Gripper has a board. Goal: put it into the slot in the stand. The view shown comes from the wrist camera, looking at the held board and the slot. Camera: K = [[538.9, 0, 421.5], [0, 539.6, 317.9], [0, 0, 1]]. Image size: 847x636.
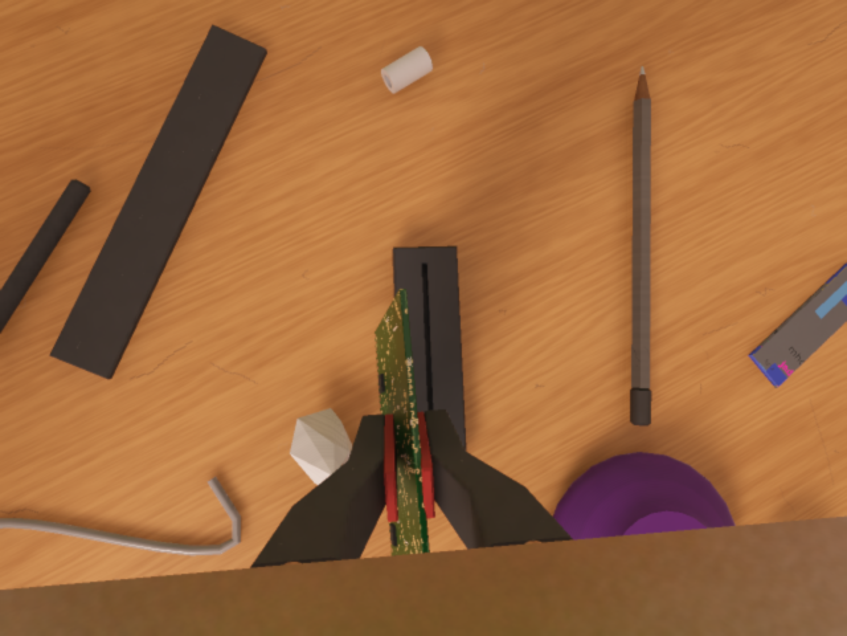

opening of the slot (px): (428, 354)
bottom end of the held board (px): (384, 439)
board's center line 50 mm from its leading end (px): (413, 439)
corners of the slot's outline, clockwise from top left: (422, 265), (427, 265), (435, 445), (429, 446)
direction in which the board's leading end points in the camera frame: [-0.19, 0.21, 0.96]
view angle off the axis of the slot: 6°
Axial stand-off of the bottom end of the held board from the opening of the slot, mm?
Unclear from nearly end-on: probably 10 to 31 mm. A look from the side would settle it.
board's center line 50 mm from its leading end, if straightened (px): (391, 474)
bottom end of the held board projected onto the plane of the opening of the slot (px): (382, 427)
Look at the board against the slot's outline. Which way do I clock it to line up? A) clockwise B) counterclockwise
A
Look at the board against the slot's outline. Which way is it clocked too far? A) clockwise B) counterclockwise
B
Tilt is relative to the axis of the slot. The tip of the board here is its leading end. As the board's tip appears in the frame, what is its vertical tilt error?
Tip tilted down
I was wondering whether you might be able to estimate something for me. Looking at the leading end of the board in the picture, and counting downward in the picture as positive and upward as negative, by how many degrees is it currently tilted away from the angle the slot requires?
+9°
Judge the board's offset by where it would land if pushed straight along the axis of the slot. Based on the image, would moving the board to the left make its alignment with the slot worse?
Yes
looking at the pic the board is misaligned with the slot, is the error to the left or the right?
to the left
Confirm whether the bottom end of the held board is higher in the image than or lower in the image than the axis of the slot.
lower
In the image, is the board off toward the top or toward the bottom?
Bottom
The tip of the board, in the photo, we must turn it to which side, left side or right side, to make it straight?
right
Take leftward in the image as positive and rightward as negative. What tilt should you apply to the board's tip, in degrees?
-6°
